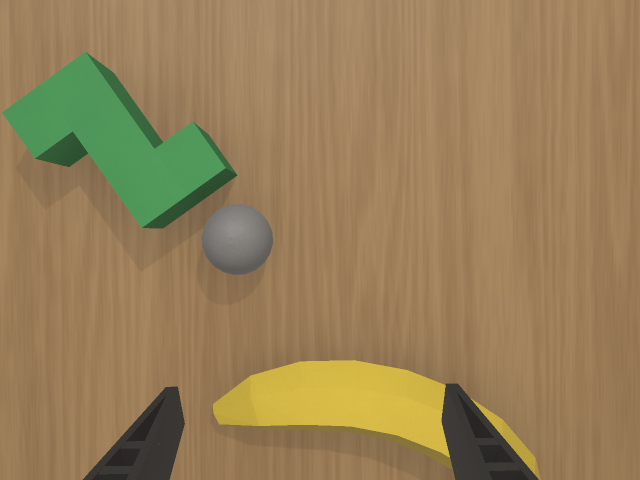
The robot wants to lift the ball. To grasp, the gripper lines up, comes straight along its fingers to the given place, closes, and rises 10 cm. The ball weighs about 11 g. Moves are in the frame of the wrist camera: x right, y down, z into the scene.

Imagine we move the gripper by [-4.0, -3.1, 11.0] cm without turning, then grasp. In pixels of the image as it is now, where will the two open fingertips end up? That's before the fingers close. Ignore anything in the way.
[161, 260] and [298, 258]

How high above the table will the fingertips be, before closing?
1.5 cm

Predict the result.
It's held firmly, and lifts cleanly.

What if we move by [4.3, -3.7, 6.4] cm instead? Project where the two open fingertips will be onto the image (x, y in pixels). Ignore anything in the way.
[345, 250] and [517, 247]

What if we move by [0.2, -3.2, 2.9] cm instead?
[215, 268] and [427, 265]

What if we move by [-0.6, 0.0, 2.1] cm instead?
[181, 381] and [404, 378]

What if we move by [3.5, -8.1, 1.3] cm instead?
[323, 89] and [560, 84]

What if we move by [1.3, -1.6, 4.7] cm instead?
[259, 313] and [448, 310]

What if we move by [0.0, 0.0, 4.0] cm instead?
[215, 364] and [412, 362]

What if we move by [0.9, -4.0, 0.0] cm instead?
[216, 243] and [478, 239]
